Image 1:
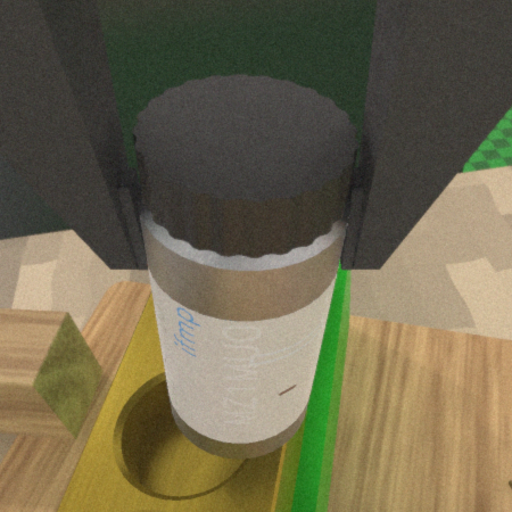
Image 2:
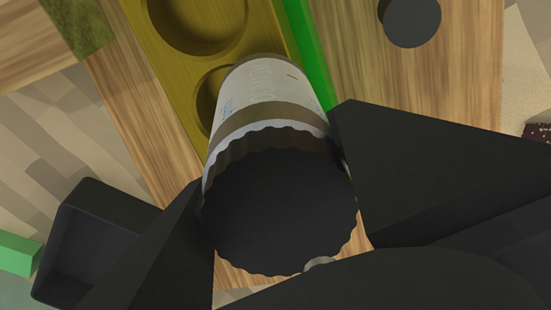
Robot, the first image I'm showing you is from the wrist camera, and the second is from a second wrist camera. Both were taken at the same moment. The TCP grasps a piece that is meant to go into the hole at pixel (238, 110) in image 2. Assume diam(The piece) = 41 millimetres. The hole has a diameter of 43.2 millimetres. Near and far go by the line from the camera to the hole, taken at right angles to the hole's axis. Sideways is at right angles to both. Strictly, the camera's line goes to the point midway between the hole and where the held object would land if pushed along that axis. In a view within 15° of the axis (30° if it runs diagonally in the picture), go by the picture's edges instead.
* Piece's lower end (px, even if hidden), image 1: (239, 397)
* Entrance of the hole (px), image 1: (186, 426)
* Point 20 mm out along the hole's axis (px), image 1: (172, 394)
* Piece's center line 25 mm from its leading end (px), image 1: (240, 350)
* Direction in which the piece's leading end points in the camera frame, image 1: [-0.06, 0.64, 0.77]
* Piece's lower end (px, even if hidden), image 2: (265, 97)
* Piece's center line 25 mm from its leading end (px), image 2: (267, 118)
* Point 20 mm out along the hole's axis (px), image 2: (232, 129)
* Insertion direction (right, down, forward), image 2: [0.08, -0.52, 0.85]
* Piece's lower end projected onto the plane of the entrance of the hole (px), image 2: (267, 88)
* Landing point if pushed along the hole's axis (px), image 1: (244, 415)
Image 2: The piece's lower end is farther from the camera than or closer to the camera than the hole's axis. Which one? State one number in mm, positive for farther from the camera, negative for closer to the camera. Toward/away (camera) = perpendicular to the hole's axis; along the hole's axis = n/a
-15
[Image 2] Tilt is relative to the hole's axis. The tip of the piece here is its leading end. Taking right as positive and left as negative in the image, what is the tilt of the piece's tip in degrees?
-6°
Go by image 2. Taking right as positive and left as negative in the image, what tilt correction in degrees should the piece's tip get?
6°
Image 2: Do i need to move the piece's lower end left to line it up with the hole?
Yes
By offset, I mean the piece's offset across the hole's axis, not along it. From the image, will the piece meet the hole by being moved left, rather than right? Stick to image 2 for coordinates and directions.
Yes
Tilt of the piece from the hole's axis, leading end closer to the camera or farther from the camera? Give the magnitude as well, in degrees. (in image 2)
6° farther
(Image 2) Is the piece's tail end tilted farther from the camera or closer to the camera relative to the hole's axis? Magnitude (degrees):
6° closer
